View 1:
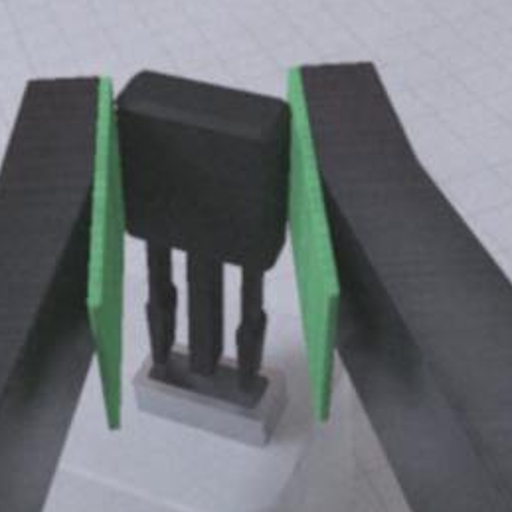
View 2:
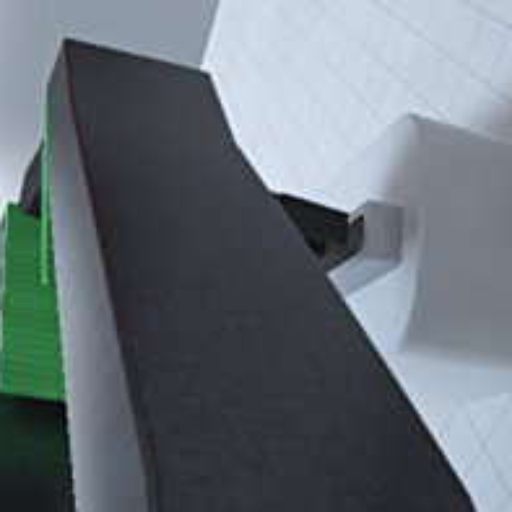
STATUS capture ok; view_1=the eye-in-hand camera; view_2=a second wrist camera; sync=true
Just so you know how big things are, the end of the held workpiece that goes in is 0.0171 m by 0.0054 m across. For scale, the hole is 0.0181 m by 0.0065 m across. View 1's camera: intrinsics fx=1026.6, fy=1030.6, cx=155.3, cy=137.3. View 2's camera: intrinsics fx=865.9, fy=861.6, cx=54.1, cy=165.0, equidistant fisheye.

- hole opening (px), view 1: [207, 377]
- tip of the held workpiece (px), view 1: [206, 364]
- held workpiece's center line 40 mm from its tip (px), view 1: [203, 152]
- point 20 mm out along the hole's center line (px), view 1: [191, 279]
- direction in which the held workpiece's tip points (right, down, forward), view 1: [0.04, 0.79, 0.61]
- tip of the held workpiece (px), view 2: [323, 244]
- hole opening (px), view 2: [339, 248]
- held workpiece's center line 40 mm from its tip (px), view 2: [88, 180]
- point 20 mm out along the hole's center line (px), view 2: [224, 223]
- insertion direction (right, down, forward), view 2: [0.97, 0.22, 0.05]
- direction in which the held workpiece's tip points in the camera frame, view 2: [0.95, 0.26, 0.15]
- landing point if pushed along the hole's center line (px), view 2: [339, 247]
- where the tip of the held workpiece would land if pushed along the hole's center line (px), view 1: [208, 377]
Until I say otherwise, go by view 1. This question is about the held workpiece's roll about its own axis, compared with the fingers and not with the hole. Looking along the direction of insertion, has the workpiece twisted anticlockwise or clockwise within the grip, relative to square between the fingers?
clockwise
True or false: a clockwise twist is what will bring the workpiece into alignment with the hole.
True
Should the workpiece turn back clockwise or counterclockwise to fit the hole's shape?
clockwise
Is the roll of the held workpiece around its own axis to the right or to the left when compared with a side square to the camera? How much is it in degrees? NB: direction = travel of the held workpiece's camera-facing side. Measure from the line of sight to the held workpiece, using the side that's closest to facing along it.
left, 22°
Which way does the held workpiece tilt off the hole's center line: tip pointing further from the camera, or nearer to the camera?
further
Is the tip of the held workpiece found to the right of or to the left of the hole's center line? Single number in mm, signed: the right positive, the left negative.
+0.2
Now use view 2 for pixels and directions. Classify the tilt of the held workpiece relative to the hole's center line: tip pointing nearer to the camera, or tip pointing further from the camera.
further
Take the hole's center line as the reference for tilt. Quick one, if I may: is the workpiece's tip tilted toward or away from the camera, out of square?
Away
